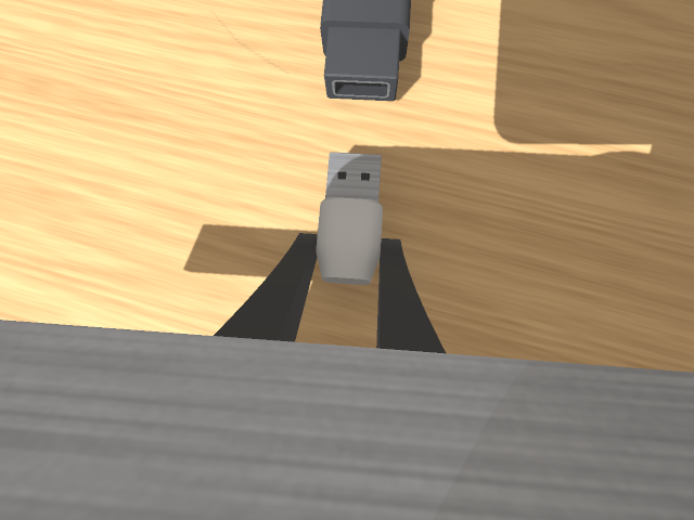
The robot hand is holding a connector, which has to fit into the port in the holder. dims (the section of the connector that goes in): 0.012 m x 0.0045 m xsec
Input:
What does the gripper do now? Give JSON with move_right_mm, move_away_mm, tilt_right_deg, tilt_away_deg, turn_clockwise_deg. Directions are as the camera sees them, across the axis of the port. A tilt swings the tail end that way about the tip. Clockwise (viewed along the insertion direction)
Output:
{"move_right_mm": 0.0, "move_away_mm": 0.0, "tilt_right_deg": 0, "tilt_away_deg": 0, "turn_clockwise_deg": 0}

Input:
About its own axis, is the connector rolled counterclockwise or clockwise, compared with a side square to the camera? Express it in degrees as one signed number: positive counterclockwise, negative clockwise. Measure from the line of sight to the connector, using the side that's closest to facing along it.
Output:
3

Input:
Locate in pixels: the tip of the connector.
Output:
(355, 157)

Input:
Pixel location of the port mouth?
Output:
(360, 89)

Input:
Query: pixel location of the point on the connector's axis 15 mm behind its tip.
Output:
(350, 218)

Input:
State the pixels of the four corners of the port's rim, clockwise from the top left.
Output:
(334, 81), (387, 83), (386, 96), (335, 94)

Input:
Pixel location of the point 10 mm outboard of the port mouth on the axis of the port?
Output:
(358, 126)

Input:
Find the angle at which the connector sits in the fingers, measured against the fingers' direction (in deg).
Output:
50

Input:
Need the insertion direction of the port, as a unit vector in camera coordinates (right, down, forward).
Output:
[0.08, -0.97, 0.21]

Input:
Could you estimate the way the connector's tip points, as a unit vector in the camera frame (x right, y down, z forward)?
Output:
[0.08, -0.97, 0.21]

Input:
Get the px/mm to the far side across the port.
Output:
2.4

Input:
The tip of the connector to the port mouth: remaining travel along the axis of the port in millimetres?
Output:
17.9 mm

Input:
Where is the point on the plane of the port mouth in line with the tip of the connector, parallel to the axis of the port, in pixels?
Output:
(360, 89)

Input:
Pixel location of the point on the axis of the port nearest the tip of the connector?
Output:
(355, 157)
